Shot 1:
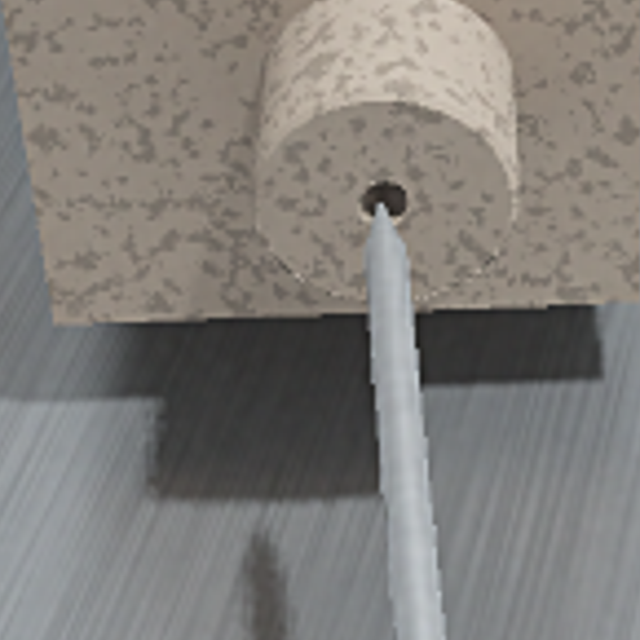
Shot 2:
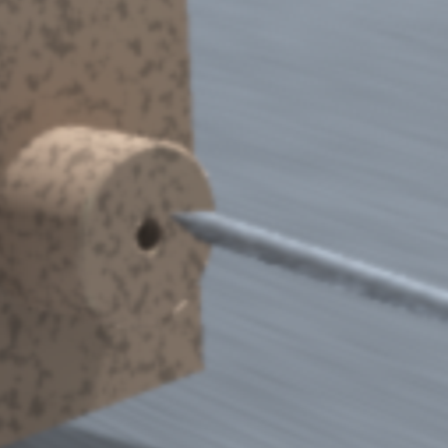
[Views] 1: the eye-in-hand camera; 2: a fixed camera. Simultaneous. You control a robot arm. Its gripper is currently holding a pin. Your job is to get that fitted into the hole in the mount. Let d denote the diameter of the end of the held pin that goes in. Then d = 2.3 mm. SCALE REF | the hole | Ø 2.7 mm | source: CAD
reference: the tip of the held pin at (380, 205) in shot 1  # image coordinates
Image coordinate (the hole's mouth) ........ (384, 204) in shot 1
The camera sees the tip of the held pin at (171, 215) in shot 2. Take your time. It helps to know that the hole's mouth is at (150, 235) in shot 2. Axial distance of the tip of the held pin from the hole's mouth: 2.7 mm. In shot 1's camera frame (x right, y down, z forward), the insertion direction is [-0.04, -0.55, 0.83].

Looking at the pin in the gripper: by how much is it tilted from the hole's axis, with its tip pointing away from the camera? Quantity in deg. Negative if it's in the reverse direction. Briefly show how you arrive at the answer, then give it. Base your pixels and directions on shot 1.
Tip at (380, 205)
20 mm back along its center line: (407, 498)
If it were straight, that would be at (373, 462)
The difference has a component of 39.7 px farther from the camera
At about 14.91 px/mm, that's 39.7 / 14.91 = 2.7 mm
Its tail end leans asin(2.7 / 20) = 8° that way, so its tip points closer to the camera
=> -8

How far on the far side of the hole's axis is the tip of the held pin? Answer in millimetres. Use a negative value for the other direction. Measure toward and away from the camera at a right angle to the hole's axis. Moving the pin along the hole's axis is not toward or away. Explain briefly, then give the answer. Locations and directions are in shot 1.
Shot 1: tip at (380, 205), hole at (384, 204)
Shot 2: tip at (171, 215), hole at (150, 235)
Let g be the gap along the axis, d the offset away from shot 1's camera, and s the offset to the right in shot 1
s ≈ -0.2 mm
In shot 1 it looks 0.1 mm out along the axis: 0.62 g + 0.78 d = 0.1
In shot 2 it looks -1.8 mm across the axis (down is positive): 0.95 d - 0.3 s = -1.8
Solving: g = 2.6 mm, d = -2.0 mm
=> -2.0
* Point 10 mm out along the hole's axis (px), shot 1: (381, 321)
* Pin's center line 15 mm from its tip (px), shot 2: (314, 263)
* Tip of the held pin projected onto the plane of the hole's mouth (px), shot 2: (148, 211)
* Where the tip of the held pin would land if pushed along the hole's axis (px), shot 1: (381, 175)
